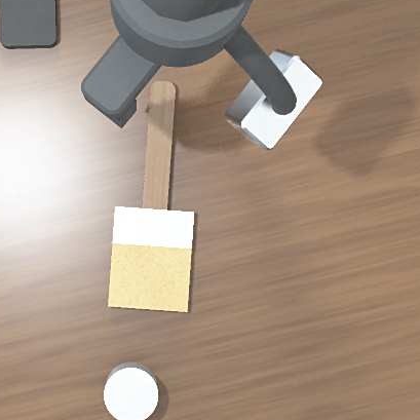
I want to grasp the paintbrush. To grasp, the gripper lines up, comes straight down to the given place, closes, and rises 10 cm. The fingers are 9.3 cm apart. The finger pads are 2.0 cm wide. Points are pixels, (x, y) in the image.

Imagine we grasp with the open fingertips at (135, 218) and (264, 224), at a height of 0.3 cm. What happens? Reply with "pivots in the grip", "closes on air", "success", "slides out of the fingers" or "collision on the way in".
collision on the way in
